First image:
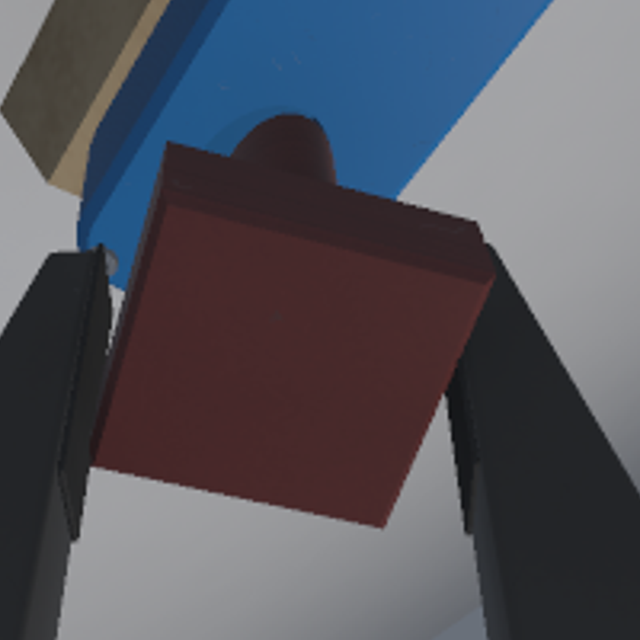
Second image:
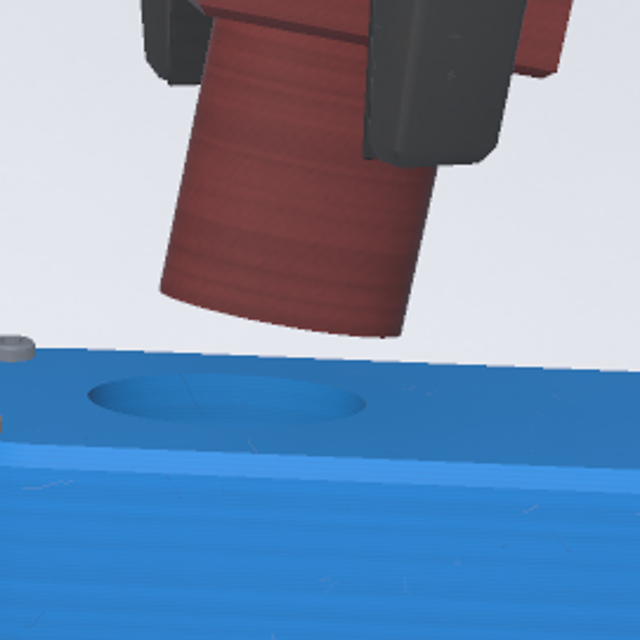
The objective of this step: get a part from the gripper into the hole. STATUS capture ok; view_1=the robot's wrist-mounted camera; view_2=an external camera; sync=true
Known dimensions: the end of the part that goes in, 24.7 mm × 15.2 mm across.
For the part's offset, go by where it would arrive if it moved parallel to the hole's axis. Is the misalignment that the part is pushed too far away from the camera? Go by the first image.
No
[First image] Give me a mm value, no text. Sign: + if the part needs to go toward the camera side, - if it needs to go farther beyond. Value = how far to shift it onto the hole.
-4
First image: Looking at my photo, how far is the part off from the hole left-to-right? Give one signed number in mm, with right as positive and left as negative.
+3 mm
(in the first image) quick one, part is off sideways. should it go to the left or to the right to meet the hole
to the left
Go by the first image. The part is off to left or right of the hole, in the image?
Right
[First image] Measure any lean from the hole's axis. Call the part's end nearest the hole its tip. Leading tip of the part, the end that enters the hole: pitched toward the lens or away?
Away
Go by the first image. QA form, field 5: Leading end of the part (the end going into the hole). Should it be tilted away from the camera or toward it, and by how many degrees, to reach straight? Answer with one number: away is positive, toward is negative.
-11°
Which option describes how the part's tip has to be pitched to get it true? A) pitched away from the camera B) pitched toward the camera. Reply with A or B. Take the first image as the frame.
B
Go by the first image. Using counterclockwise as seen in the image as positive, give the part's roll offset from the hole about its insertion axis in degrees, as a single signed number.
13
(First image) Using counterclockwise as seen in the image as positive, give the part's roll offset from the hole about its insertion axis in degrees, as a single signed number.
13
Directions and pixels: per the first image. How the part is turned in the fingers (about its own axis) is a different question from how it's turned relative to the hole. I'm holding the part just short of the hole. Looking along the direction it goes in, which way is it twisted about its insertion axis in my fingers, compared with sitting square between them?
Clockwise
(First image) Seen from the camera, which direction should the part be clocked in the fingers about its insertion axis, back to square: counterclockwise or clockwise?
counterclockwise
